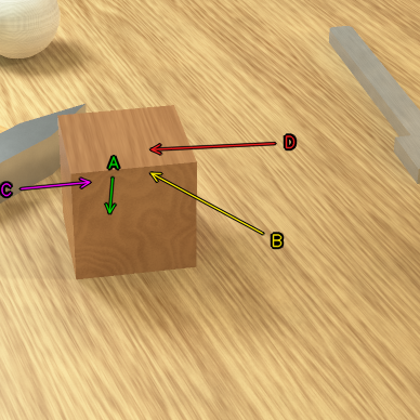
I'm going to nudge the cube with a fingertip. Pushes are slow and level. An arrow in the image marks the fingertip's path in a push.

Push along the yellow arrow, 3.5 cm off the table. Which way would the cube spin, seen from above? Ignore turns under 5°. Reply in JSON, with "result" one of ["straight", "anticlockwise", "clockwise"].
{"result": "anticlockwise"}
